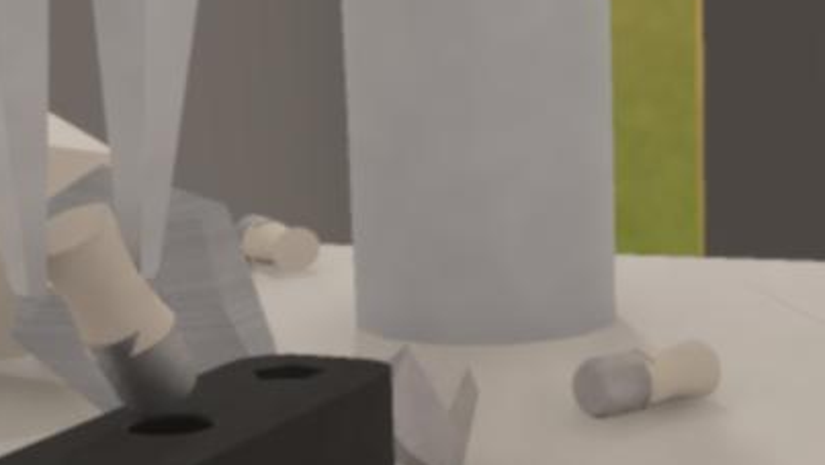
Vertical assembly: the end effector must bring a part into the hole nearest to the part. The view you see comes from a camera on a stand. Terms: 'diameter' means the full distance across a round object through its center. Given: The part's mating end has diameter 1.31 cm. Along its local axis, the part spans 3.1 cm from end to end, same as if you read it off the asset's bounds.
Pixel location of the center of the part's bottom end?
(165, 391)
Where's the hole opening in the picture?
(170, 424)
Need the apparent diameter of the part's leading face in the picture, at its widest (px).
71
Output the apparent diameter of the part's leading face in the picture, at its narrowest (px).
32
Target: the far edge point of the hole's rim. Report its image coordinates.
(169, 414)
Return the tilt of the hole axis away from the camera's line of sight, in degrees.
77
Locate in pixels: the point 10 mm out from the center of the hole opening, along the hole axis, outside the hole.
(167, 360)
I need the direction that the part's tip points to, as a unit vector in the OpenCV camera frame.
[0.39, 0.79, 0.48]
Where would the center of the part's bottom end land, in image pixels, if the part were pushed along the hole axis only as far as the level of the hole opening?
(166, 418)
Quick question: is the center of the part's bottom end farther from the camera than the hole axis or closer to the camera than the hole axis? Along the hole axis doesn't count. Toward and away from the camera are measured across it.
Farther
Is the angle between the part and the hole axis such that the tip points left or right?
Right
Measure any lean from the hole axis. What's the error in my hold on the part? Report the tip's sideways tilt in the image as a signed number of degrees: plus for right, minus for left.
25°
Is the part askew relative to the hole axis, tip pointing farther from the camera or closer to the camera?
Farther
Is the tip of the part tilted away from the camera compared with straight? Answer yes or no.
yes
